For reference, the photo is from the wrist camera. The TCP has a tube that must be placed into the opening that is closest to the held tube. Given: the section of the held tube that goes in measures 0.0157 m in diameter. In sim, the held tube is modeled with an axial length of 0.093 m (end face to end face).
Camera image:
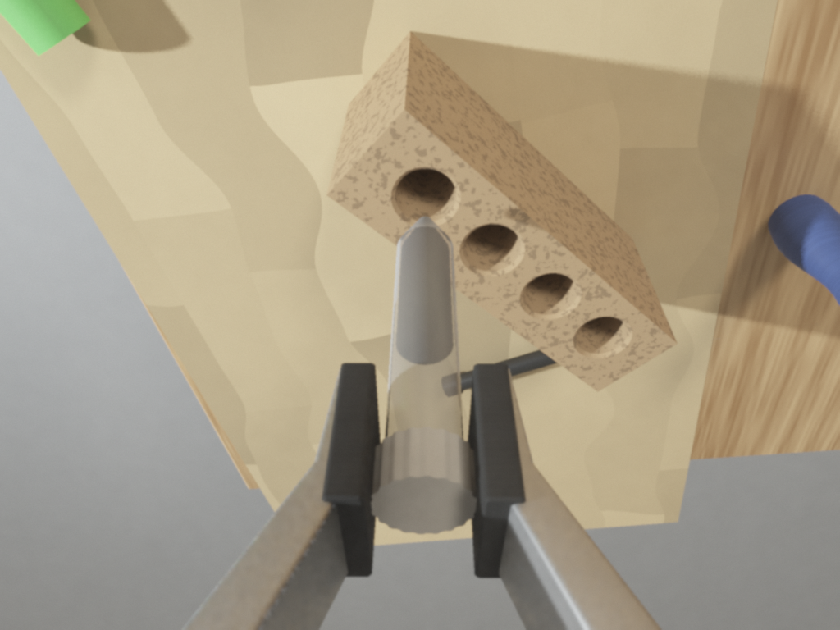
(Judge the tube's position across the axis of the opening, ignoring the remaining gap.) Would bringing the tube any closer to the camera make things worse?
No
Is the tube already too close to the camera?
No
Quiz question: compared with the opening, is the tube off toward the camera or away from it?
Away from it
